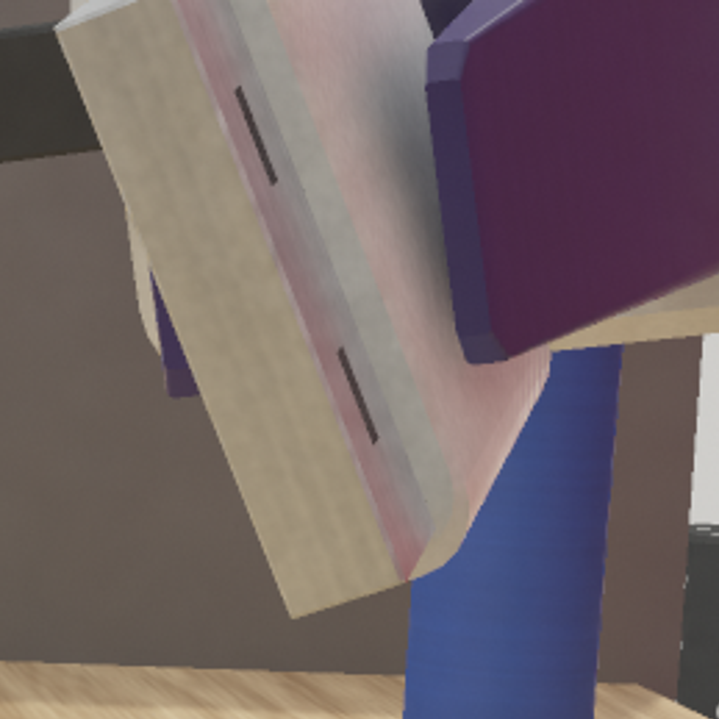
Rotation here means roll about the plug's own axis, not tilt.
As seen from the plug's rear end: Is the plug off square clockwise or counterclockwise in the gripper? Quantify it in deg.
13 degrees clockwise
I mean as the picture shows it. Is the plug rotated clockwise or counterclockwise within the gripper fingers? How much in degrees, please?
13 degrees counterclockwise
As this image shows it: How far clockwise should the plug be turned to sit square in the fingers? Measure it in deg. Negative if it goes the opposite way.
13
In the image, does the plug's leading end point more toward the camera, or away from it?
Toward
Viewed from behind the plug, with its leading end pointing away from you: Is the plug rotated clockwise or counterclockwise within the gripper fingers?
Clockwise
